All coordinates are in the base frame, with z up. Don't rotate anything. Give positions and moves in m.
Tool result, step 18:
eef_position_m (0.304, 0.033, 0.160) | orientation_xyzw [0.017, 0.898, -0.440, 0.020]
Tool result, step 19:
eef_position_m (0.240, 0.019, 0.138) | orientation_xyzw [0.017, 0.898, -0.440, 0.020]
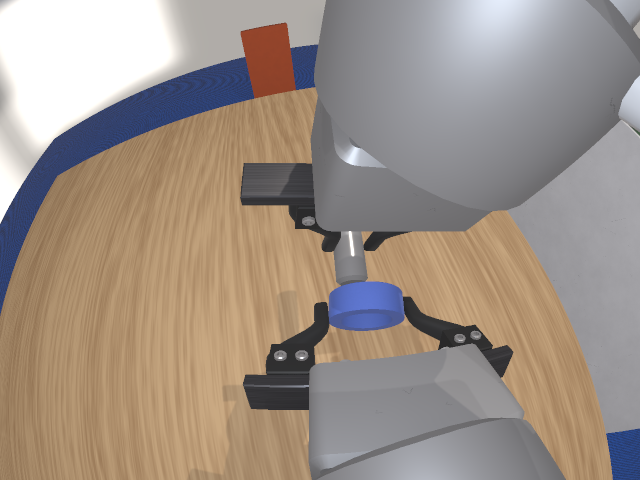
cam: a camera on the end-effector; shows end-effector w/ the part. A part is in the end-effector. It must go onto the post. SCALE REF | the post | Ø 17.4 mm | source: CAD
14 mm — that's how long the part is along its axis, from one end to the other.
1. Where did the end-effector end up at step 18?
(0.304, 0.033, 0.160)

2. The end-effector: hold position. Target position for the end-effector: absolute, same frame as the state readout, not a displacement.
(0.240, 0.019, 0.138)
